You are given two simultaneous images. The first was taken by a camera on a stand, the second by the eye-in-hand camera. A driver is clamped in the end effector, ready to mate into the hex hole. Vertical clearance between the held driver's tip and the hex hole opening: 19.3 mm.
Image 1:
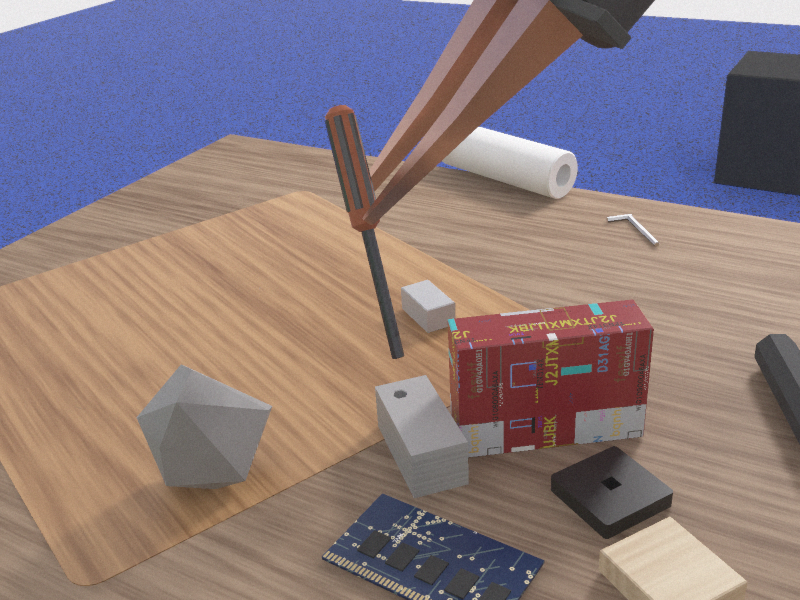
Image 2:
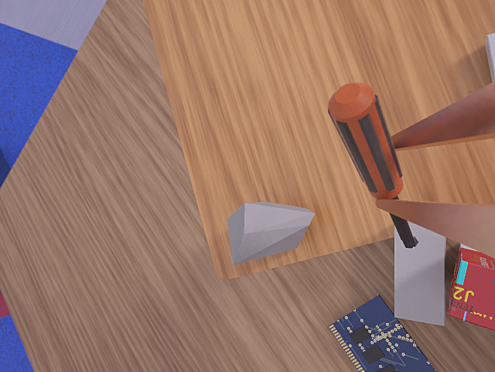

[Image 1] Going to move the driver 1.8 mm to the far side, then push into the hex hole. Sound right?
No. That move goes the wrong way. Swing the driver's back end 10° right and 28° to the near side, pivoting on its tip. Move the driver 1.8 mm to the near side. Then slide it straight in.
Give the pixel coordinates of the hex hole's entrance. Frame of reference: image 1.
(399, 393)
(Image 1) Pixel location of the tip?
(398, 357)
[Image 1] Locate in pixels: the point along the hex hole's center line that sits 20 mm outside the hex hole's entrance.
(397, 358)
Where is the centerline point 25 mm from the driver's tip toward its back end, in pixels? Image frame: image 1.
(385, 305)
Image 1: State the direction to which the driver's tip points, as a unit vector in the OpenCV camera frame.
[0.24, 0.97, 0.04]
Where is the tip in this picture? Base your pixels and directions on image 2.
(409, 243)
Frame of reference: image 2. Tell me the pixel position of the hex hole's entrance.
(411, 241)
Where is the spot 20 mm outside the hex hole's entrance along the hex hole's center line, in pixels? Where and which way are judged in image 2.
(407, 246)
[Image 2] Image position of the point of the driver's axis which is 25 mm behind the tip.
(401, 224)
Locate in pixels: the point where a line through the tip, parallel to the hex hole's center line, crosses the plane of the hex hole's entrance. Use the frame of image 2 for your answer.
(413, 239)
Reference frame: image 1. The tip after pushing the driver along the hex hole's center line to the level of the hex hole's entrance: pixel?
(400, 391)
